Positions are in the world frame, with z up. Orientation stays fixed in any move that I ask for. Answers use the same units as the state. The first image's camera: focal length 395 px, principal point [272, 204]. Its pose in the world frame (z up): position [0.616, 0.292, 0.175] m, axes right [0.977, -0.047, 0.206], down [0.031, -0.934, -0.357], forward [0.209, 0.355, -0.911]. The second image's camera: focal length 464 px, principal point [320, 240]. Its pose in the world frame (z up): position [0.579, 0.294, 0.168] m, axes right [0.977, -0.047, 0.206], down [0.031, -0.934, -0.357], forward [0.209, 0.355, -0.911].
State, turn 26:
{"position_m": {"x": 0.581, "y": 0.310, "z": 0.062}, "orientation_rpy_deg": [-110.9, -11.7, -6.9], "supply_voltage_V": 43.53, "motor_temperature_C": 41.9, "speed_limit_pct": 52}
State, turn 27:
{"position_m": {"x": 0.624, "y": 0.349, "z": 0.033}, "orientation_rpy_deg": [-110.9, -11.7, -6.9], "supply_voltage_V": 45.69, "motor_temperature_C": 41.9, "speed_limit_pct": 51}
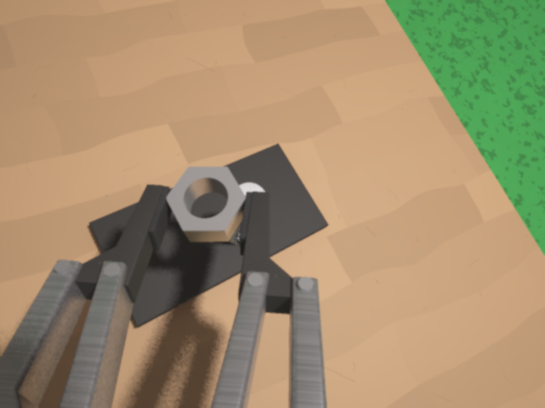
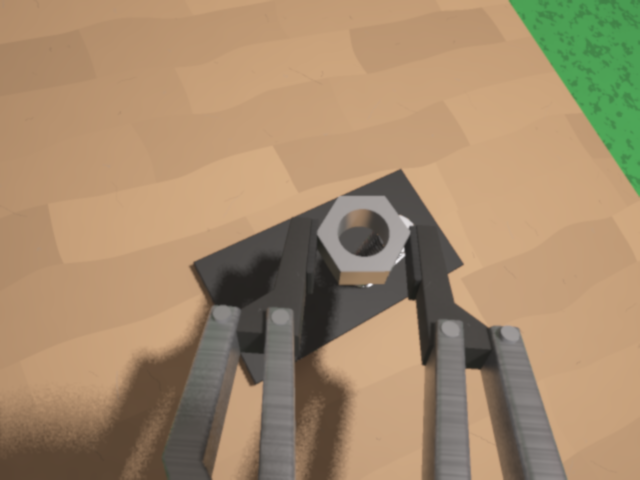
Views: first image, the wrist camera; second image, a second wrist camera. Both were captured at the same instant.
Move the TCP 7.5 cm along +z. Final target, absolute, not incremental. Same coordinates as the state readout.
{"x": 0.624, "y": 0.349, "z": 0.108}
